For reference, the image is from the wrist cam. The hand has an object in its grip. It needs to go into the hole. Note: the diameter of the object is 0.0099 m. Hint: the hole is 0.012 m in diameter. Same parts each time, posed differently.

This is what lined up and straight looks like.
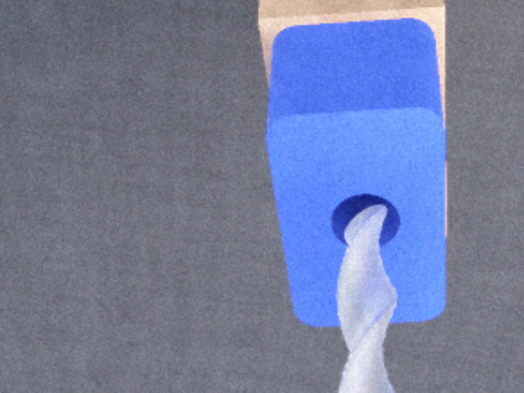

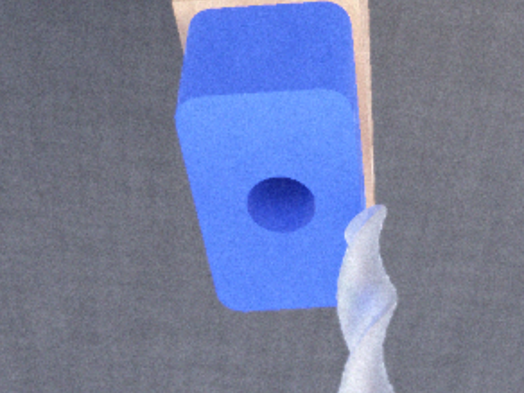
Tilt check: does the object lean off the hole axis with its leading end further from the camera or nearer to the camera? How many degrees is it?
0°
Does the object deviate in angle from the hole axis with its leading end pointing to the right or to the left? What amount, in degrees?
0°
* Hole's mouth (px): (281, 205)

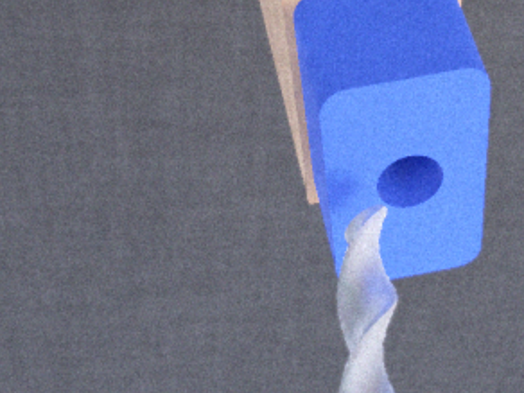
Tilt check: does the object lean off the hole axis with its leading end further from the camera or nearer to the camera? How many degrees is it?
8° further
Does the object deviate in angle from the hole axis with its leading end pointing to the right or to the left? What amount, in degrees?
9° right
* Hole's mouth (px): (410, 182)

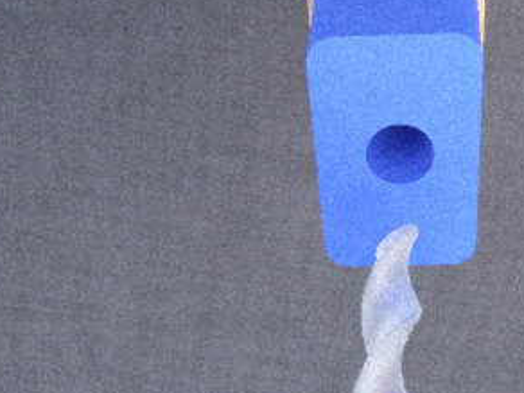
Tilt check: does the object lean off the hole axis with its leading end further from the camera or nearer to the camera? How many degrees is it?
3° further
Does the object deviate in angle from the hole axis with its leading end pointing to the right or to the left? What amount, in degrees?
3° right
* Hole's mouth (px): (400, 155)

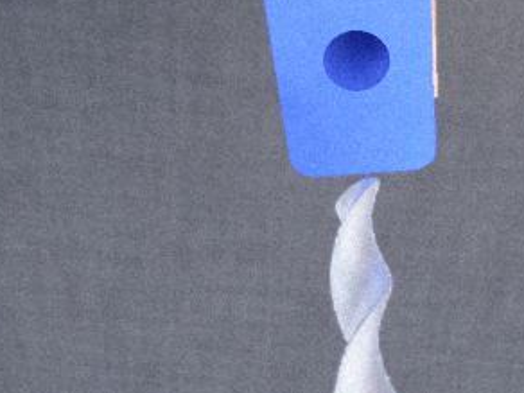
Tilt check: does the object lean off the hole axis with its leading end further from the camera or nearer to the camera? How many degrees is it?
6° nearer
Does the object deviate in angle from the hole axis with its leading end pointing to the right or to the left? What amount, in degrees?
1° left
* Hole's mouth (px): (356, 61)
